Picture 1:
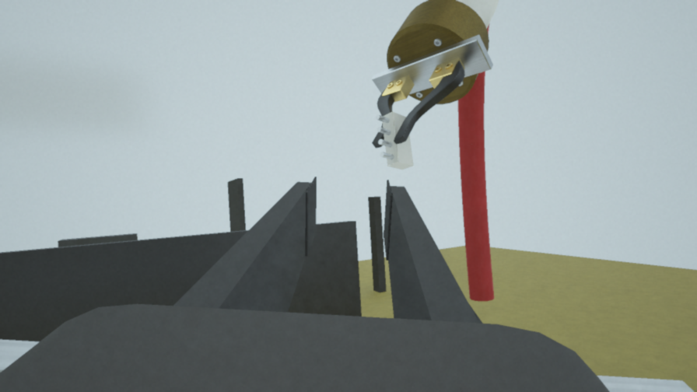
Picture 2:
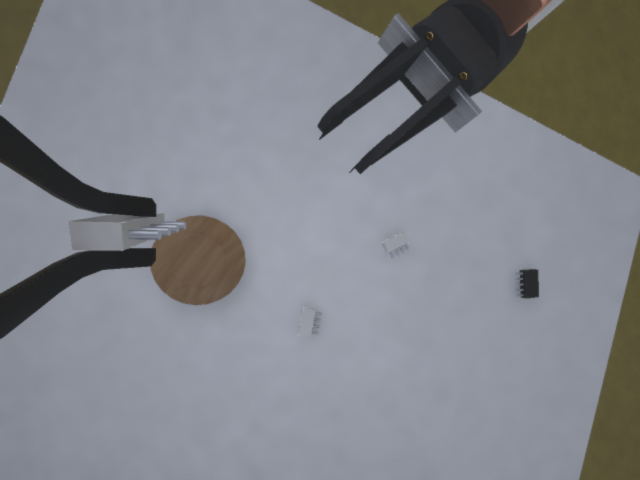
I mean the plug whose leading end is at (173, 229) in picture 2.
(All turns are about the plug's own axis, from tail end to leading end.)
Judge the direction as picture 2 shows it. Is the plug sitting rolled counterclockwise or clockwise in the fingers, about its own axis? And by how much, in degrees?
Counterclockwise, 9.8°
